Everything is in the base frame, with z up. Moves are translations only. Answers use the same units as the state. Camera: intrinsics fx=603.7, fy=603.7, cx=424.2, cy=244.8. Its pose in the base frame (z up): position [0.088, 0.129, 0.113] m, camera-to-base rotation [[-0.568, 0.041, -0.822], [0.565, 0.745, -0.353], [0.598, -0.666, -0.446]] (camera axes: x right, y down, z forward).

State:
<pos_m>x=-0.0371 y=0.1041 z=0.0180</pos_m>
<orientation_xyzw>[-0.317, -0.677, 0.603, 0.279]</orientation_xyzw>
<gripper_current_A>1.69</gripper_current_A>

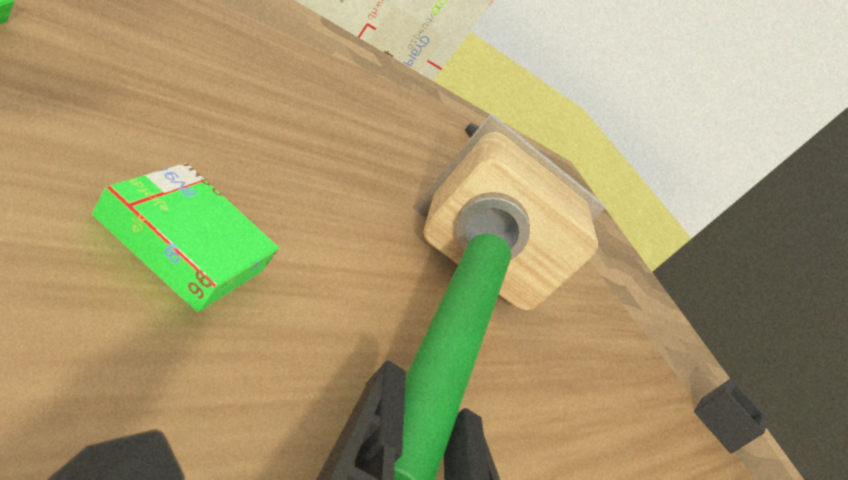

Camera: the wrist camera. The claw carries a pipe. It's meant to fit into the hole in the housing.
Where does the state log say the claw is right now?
x=-0.0371 y=0.1041 z=0.0180
